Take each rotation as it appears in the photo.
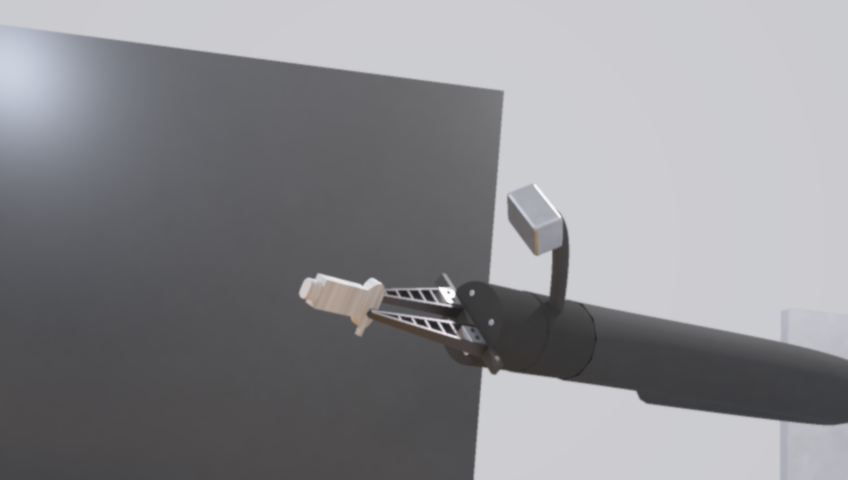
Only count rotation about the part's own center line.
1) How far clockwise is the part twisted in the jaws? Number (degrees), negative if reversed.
-22.1
